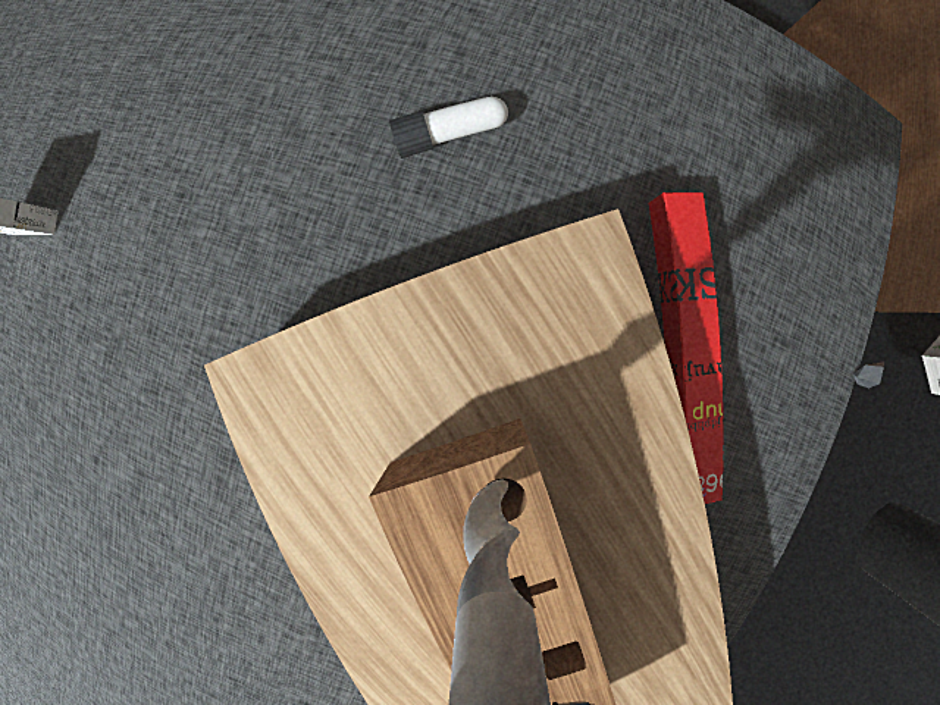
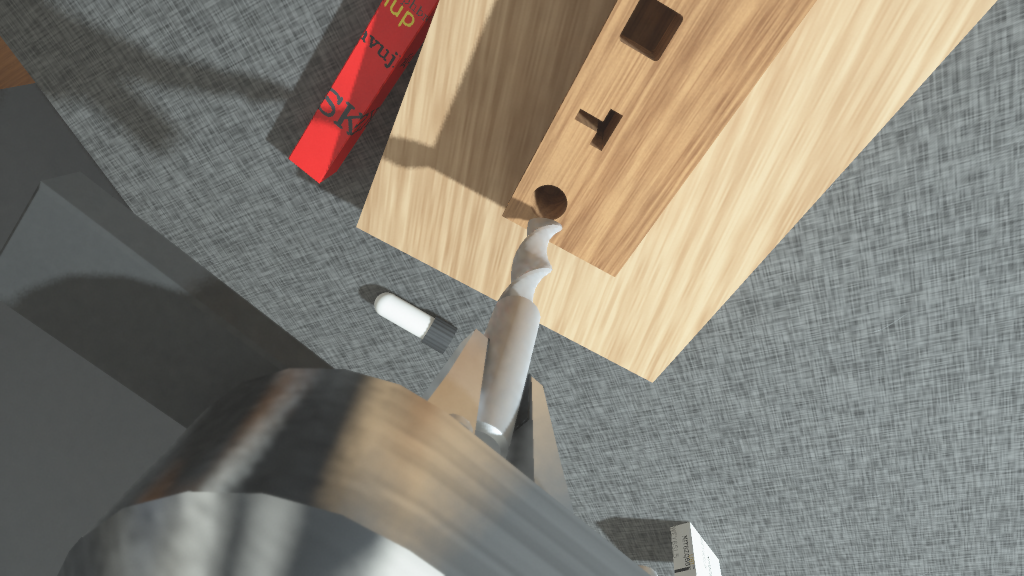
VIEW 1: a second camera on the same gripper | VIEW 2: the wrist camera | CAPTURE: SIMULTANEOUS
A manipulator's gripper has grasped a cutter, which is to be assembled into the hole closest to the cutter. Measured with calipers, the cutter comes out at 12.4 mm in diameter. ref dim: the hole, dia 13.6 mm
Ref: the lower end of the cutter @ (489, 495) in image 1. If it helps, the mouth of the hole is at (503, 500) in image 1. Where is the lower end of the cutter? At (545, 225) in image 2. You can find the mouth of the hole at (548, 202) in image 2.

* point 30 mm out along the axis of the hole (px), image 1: (509, 548)
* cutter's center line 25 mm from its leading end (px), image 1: (491, 534)
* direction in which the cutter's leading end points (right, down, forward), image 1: [0.03, -0.09, 1.00]
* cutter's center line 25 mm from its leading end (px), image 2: (535, 257)
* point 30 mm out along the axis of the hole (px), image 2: (537, 237)
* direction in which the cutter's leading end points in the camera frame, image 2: [0.18, -0.50, 0.85]
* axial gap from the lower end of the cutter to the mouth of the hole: 6.9 mm
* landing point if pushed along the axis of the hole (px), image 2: (547, 217)
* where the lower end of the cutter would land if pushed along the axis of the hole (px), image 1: (488, 487)
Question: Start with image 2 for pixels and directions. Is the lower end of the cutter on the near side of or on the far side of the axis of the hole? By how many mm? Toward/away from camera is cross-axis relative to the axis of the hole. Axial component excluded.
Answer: far side, 5.7 mm
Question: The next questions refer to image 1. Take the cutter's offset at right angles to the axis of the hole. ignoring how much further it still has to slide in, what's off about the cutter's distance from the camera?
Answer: it's too close
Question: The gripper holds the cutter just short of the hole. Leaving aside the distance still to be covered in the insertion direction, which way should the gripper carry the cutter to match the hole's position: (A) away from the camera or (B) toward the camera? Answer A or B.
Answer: A
